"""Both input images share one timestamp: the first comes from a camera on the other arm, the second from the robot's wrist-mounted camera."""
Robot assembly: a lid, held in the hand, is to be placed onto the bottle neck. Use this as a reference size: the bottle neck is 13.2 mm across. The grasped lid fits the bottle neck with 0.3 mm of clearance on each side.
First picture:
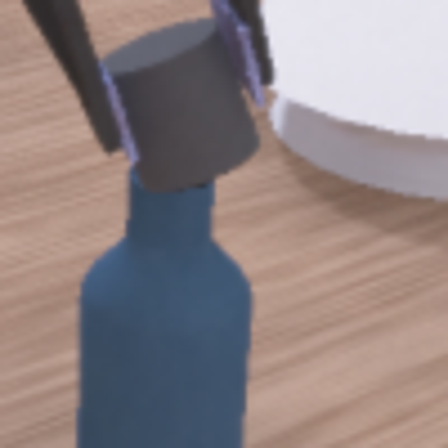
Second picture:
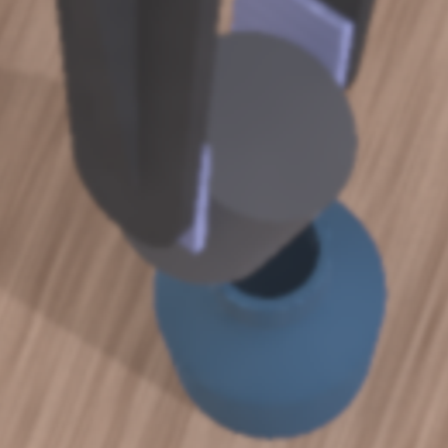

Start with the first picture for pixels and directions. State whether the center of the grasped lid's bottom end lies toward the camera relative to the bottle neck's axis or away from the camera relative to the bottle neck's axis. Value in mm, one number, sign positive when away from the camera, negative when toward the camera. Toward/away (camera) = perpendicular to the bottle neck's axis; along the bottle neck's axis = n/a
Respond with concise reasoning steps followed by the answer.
The first picture: lower end at (201, 164), bottle neck at (171, 172)
The second picture: lower end at (196, 197), bottle neck at (267, 248)
Let g be the gap along the axis, d the offset away from the first picture's camera, and s the offset to the right in the first picture
s ≈ 4.3 mm
In the first picture it looks 1.4 mm out along the axis: 0.91 g + 0.41 d = 1.4
In the second picture it looks 5.4 mm out along the axis: 0.24 g - 0.88 d - 0.42 s = 5.4
Solving: g = 4.7 mm, d = -6.9 mm
So: -6.9
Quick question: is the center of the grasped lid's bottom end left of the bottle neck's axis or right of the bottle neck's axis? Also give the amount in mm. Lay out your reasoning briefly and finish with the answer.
Lower end at (201, 164), bottle neck at (171, 172)
Gap along the axis ≈ 4.7 mm
Pushed straight on, it lands at (199, 193)
Its miss has a component of 29.0 px right
Scale that way ≈ 6.74 px/mm
Offset = 29.0 / 6.74 = 4.3 mm
So: Right, 4.3 mm
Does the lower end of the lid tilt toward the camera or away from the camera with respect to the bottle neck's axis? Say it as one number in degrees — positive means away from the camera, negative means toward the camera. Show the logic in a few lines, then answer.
If it were straight, the lid would be seen about 66° from end-on
It's seen about 72° from end-on
Its rear end leans 72 - 66 = 6° away from the camera, so its lower end points toward the camera
So: -6
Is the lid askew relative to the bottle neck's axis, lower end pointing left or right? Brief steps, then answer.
Lower end at (201, 164)
10 mm back along its center line: (177, 101)
If it were straight, that would be at (204, 100)
The difference has a component of 26.9 px left
At about 6.98 px/mm, that's 26.9 / 6.98 = 3.9 mm
Its rear end leans asin(3.9 / 10) = 23° that way, so its lower end points right
So: Right
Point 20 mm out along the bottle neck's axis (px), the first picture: (177, 46)
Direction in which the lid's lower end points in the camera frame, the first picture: [0.35, 0.86, 0.38]
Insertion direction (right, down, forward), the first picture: [-0.03, 0.87, 0.49]
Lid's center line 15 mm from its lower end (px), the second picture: (250, 140)
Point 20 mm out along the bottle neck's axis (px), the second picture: (265, 196)
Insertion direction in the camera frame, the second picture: [-0.04, 0.14, 0.99]
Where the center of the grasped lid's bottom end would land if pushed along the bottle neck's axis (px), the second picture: (199, 209)
